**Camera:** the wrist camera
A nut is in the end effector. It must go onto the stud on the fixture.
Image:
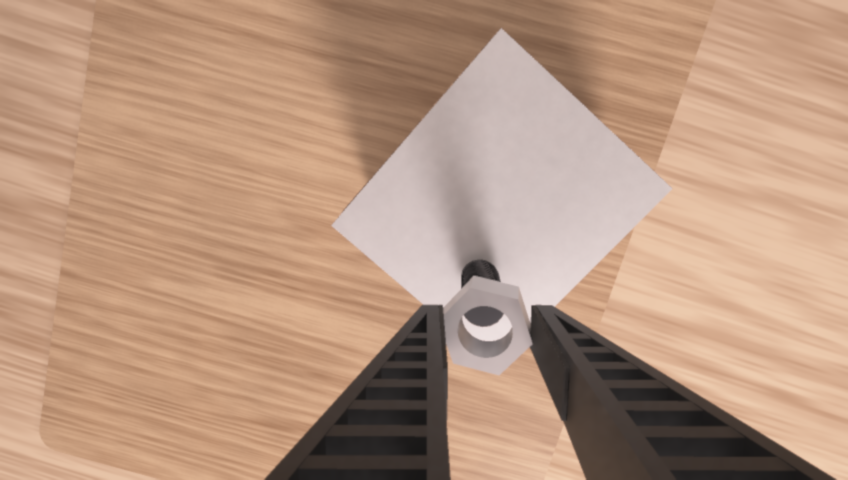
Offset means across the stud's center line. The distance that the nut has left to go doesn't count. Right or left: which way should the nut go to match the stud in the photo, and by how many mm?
Left, 0.8 mm

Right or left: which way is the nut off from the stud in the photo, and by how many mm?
Right, 0.8 mm

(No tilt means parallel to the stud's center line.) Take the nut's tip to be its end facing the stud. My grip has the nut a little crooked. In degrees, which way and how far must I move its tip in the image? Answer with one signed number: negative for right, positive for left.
6°
